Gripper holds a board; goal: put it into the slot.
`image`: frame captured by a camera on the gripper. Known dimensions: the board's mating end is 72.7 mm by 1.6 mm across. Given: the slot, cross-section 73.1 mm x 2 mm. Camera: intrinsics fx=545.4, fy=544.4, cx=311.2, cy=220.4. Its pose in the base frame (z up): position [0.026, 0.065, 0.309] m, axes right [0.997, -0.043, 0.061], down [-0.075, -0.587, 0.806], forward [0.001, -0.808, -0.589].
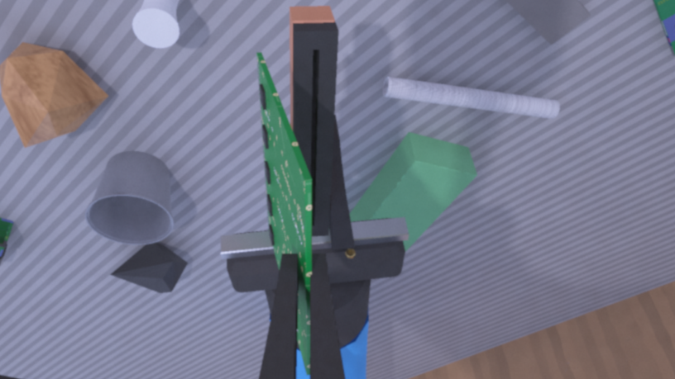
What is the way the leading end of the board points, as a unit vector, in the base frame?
[-0.18, -0.22, -0.96]

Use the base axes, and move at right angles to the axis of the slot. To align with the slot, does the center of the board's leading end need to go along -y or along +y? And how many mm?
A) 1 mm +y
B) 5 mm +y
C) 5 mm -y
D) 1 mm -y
D

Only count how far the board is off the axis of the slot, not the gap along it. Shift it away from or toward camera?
Away

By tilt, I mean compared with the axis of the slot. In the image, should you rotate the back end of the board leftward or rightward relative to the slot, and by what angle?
Leftward, 7°

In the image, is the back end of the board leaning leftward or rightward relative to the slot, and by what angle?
Rightward, 7°

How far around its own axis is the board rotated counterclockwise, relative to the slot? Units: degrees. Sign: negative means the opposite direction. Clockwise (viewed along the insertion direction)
1

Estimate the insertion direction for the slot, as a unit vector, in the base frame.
[-0.05, -0.23, -0.97]
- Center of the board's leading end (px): [265, 151]
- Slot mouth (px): [313, 148]
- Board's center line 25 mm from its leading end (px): [278, 193]
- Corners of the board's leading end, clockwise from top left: [256, 56], [261, 56], [272, 225], [268, 225]
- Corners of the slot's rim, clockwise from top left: [312, 52], [319, 52], [314, 223], [309, 223]
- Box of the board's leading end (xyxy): [256, 56, 272, 225]
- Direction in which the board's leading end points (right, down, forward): [-0.23, -0.63, 0.74]

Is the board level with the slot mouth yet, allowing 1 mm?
Yes
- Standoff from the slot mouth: 0 mm
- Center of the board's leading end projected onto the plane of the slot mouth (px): [265, 150]
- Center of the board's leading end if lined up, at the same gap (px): [314, 149]
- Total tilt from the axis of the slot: 7°
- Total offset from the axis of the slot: 17 mm
